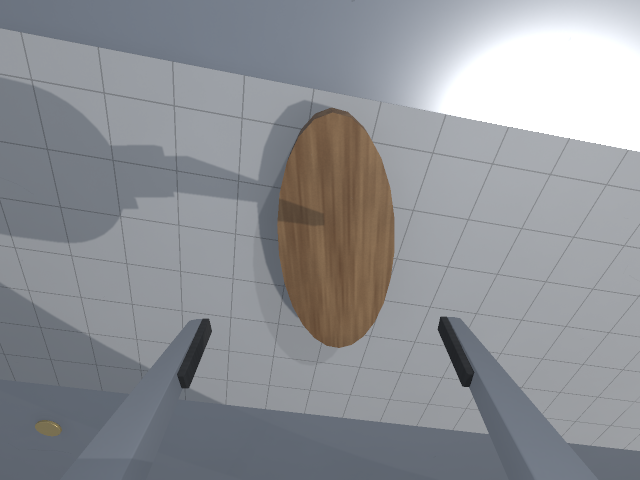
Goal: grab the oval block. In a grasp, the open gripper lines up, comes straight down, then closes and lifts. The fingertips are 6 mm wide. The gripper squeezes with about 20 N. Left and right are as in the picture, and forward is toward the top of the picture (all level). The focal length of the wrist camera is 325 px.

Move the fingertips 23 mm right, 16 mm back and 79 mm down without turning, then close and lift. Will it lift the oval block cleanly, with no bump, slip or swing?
No.

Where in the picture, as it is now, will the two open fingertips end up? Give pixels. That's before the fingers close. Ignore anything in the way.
(294, 249) and (430, 247)

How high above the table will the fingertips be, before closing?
3 mm
